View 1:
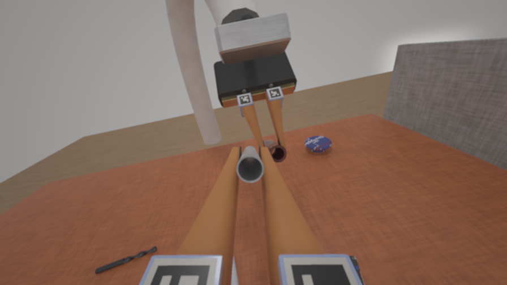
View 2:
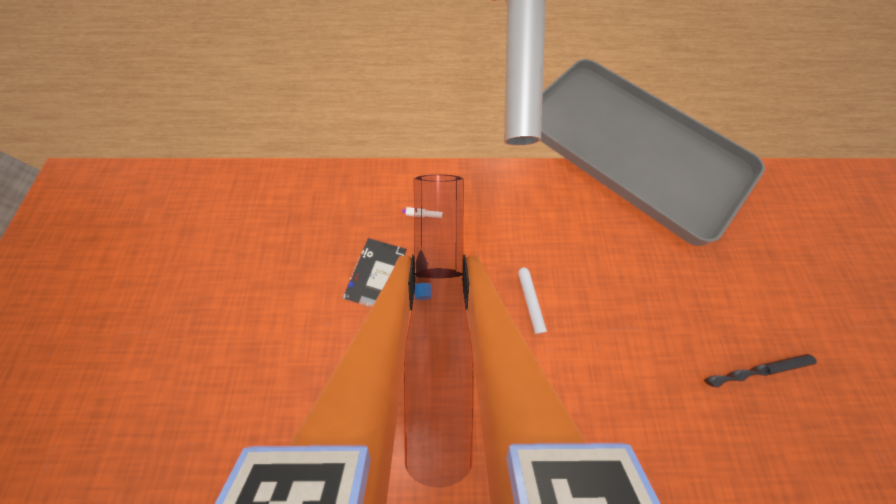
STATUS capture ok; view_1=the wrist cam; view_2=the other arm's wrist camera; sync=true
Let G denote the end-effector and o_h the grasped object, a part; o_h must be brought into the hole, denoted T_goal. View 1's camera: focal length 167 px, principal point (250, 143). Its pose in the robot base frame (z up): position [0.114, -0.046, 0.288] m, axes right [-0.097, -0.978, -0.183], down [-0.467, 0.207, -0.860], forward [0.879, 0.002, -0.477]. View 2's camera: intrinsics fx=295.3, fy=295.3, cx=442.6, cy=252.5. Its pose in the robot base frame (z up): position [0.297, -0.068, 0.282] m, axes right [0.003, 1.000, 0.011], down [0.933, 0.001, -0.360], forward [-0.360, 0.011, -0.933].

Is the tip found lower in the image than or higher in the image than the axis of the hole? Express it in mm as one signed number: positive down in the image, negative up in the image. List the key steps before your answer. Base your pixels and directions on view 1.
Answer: Tip at (250, 152), hole at (277, 153)
Gap along the axis ≈ 9.7 mm
Pushed straight in, it lands at (250, 151)
Its miss has a component of 2.6 px up in the image
Scale that way ≈ 1.09 px/mm
Offset = 2.6 / 1.09 = 2.4 mm
So: -2.4
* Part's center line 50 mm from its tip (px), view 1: (250, 159)
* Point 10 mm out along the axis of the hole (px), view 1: (279, 154)
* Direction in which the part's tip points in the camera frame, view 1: [0.00, -0.03, 1.00]
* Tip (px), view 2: (522, 141)
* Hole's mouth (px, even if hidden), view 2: (438, 178)
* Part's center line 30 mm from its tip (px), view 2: (525, 31)
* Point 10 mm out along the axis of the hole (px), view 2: (438, 146)
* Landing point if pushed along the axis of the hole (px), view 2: (521, 174)
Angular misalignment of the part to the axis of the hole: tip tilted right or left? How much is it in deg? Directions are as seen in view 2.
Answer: 0°
